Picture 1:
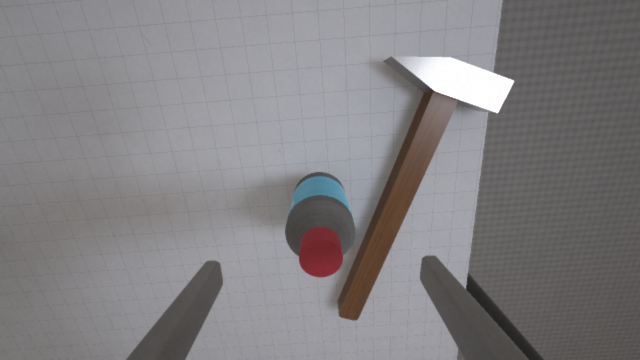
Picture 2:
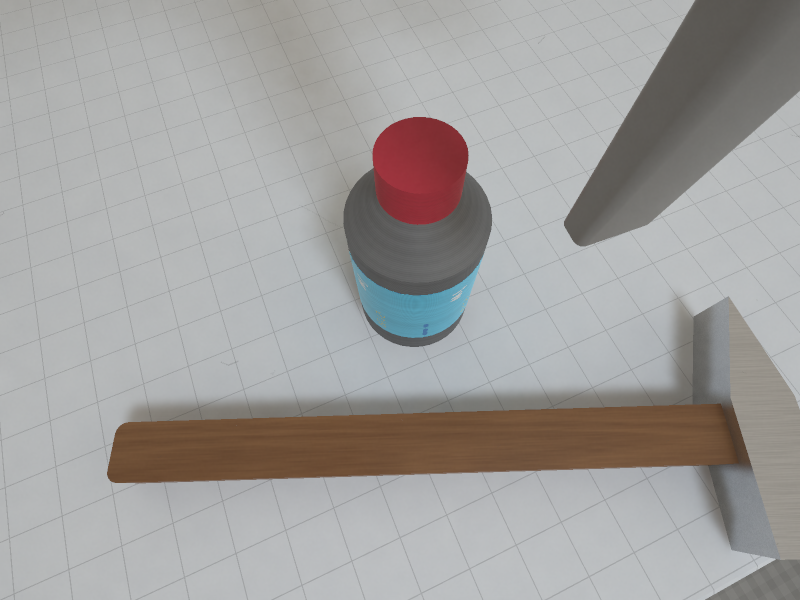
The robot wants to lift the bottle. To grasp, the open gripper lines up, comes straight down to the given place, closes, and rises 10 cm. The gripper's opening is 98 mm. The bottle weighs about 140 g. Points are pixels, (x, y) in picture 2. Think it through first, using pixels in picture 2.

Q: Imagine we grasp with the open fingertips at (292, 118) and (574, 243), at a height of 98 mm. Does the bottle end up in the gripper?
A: Way in: clear.
The fingers overlap it by 9 mm from their tips.
Width at the pads: 27 mm
Once gripped, the pads press on it head-on.
Weight: about 140 g
Center of mass: (415, 255), 1 mm horizontally from the middle of where it's gripped
The pads can hold that.
Answer: Yes
